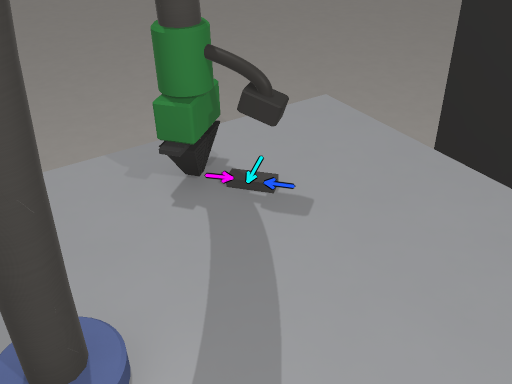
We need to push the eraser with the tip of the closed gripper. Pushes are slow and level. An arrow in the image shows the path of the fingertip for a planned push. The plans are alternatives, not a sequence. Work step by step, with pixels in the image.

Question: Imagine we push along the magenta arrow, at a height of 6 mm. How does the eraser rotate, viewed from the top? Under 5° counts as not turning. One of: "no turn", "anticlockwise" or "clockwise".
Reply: Center of mass: (252, 180)
Path: (206, 175) to (231, 177)
The line of the push goes through the center of mass.
That leaves almost no lever to turn it.
Answer: no turn

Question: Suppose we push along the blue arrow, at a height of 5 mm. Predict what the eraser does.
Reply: Center of mass: (252, 180)
Path: (293, 186) to (265, 182)
The line of the push goes through the center of mass.
That leaves almost no lever to turn it.
Answer: It slides along with almost no turn.
